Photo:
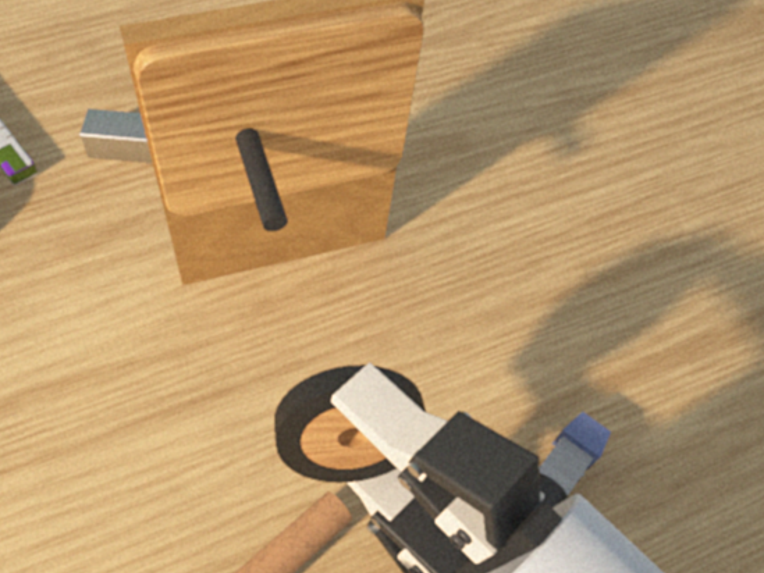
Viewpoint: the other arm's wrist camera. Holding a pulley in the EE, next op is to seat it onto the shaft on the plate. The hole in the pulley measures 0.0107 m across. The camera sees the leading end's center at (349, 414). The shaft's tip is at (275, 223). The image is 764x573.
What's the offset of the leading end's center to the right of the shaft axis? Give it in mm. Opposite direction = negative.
3.5
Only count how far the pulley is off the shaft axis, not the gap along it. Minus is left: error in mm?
3.5 mm
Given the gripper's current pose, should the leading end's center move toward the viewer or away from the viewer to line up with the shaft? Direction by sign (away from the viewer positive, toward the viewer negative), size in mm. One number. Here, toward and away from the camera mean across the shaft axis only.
-16.5
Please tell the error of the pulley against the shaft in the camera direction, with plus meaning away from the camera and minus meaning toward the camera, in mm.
+16.5 mm
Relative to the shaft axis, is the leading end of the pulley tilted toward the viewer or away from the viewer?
away
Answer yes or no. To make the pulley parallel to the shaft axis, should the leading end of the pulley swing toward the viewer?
yes
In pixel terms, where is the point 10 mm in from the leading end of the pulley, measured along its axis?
(352, 437)
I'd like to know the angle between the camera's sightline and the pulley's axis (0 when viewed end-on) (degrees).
51.4
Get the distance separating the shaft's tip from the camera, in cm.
29.2 cm
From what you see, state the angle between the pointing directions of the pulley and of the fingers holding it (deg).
43.7
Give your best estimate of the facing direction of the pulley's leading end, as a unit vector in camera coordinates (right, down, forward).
[-0.12, -0.68, 0.72]
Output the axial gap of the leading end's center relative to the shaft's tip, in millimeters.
74.1
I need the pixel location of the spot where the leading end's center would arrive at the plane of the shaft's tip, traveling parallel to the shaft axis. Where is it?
(292, 244)
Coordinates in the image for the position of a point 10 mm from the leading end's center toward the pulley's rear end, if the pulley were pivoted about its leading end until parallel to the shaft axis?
(357, 441)
